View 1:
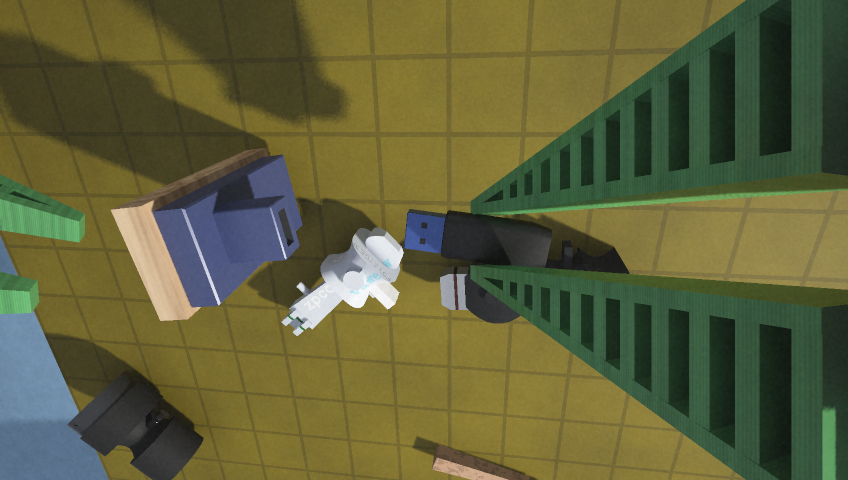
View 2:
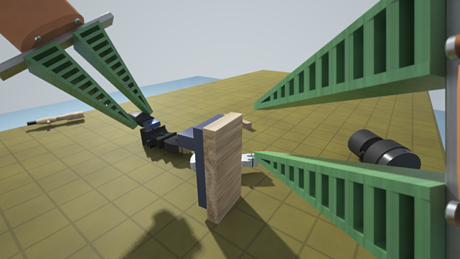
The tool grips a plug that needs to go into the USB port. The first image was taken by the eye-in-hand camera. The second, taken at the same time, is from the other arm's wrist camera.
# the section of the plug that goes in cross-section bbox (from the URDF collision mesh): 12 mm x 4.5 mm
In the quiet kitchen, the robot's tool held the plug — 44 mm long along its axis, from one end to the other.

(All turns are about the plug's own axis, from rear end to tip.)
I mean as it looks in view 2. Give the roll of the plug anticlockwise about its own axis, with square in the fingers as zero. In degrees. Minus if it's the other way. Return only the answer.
-21
